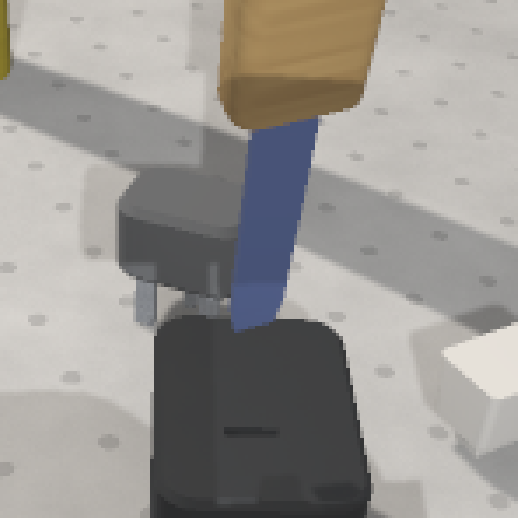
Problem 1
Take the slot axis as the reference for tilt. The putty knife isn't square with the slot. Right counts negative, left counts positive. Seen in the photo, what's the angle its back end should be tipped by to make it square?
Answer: 1.8°
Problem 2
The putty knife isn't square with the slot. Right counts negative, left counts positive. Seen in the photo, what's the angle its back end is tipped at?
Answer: -1.8°
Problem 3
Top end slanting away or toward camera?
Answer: toward
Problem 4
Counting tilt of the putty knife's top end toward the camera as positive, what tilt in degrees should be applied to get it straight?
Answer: -20.6°
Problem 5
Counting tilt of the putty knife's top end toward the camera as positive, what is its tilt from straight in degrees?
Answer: 20.6°
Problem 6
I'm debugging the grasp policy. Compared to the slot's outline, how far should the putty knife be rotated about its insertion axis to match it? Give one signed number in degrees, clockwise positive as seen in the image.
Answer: 18.5°
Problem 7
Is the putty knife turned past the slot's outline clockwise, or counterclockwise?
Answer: counterclockwise
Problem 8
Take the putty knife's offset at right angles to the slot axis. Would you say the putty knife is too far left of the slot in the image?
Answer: Yes
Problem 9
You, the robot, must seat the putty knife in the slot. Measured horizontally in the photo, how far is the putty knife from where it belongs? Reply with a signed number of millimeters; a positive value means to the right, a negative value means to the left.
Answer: -2 mm
